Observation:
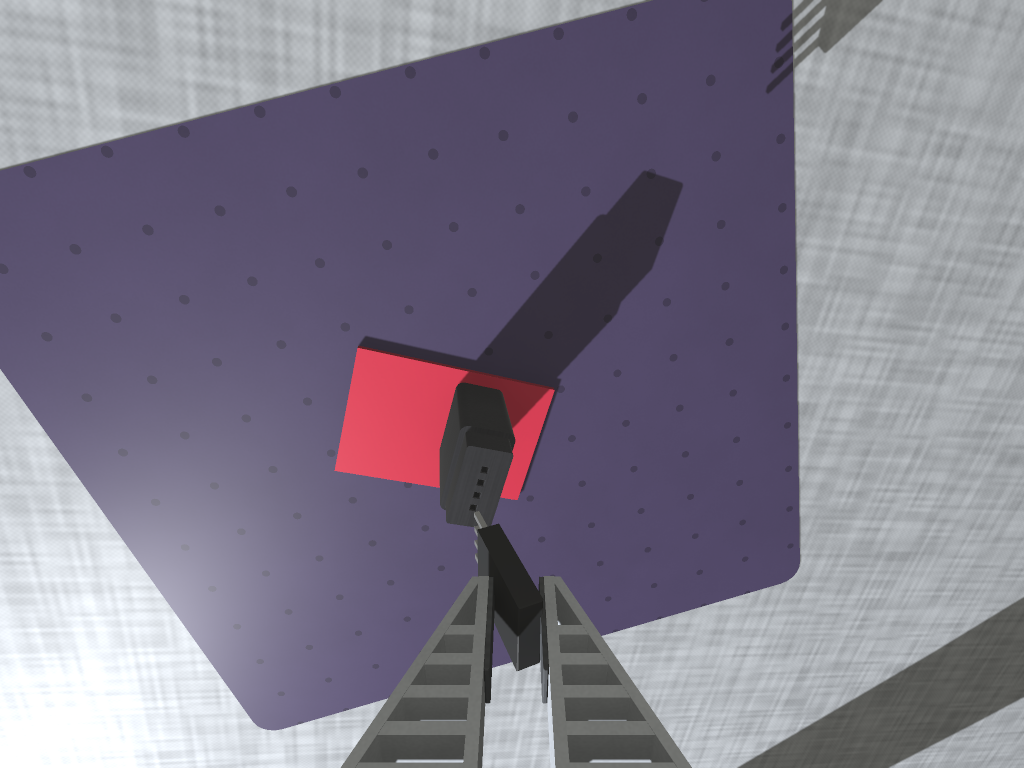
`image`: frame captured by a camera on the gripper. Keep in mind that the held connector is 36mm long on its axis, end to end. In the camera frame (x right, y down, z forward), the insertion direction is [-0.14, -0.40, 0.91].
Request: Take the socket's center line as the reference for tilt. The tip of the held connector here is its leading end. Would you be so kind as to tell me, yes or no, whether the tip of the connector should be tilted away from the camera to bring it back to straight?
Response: Yes
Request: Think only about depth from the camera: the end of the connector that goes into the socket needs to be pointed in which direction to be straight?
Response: Away from the camera
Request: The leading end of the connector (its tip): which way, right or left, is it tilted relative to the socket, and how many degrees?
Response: Left, 15°
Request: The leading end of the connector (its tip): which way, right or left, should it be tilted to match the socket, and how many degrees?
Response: Right, 15°
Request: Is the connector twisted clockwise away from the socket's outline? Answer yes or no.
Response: No
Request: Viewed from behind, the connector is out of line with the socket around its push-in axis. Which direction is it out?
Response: Counterclockwise
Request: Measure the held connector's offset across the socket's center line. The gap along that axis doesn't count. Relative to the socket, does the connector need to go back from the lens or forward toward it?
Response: Back from the lens, 3.8 mm.
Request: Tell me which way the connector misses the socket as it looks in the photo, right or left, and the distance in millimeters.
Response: Left, 2.3 millimeters
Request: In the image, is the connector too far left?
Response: Yes
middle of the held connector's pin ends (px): [476, 534]
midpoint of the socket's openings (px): [479, 489]
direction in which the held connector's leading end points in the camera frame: [-0.39, -0.42, 0.82]
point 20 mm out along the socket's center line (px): [483, 527]
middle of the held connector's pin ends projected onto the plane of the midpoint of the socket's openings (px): [471, 480]
